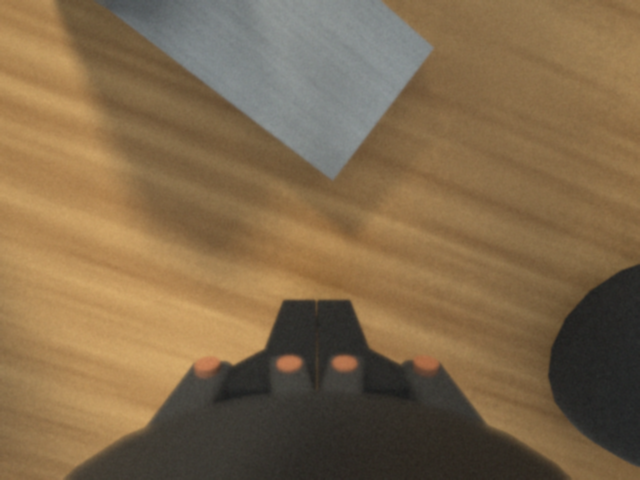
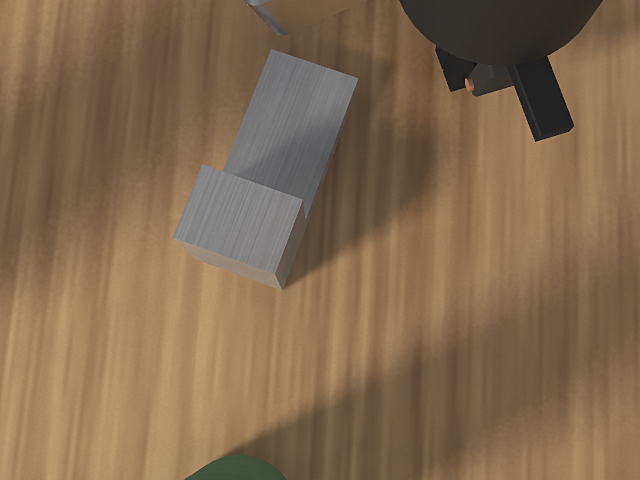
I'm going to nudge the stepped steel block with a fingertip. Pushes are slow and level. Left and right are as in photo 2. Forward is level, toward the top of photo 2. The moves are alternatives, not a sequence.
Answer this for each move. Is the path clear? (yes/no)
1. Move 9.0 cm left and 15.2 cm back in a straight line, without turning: no
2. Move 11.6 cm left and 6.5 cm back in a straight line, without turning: no
